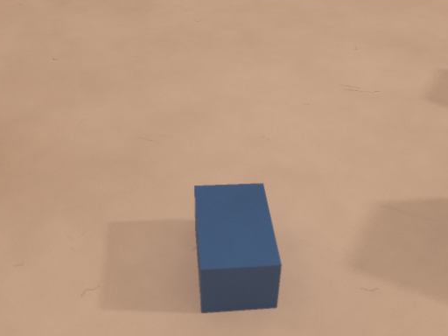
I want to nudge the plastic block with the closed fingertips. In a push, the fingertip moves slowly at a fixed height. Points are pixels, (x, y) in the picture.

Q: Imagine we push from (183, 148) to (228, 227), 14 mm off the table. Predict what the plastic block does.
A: It slides along with almost no turn.
